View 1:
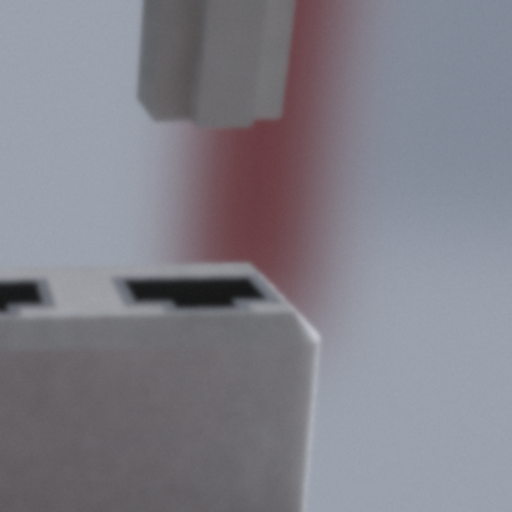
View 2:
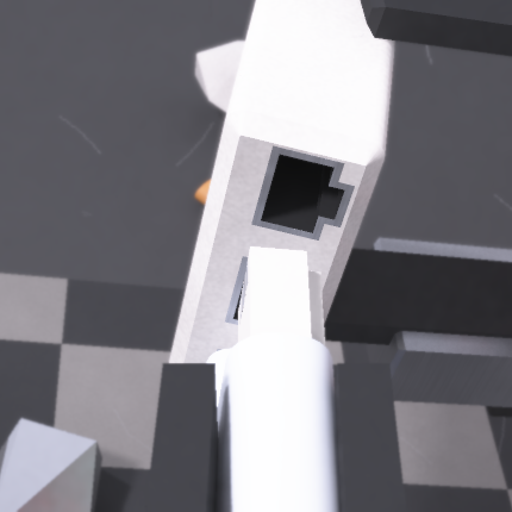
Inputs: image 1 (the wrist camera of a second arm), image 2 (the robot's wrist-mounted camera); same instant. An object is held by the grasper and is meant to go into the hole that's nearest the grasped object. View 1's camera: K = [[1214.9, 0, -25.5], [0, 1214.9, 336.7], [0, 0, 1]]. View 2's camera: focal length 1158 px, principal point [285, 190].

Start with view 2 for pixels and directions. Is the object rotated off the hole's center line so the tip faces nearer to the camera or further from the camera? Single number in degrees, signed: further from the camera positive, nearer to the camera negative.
0
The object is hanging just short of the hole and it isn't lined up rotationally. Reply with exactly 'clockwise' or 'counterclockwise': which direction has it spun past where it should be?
counterclockwise
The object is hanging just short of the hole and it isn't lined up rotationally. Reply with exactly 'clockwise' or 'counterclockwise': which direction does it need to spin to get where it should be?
clockwise
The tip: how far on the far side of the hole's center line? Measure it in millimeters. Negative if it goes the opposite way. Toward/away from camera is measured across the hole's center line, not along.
-0.8
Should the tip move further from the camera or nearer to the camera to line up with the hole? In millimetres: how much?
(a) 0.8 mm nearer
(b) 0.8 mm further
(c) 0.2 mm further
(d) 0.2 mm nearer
b
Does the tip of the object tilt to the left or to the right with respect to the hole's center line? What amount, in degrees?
Left, 8 deg
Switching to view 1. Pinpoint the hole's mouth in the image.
[193, 289]
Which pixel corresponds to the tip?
[207, 110]
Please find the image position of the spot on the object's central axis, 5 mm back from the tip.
[212, 55]
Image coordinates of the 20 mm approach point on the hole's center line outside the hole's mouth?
[204, 74]
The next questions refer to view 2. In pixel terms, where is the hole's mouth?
[296, 194]
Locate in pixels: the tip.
[271, 280]
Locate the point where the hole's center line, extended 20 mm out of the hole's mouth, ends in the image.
[277, 307]
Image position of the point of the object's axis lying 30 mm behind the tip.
[276, 502]
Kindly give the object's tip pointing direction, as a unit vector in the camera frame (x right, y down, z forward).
[-0.02, -0.69, 0.73]
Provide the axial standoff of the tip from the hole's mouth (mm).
16.6 mm
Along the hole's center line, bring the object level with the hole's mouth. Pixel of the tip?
[288, 188]
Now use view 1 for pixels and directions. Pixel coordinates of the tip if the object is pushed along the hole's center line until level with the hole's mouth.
[198, 285]
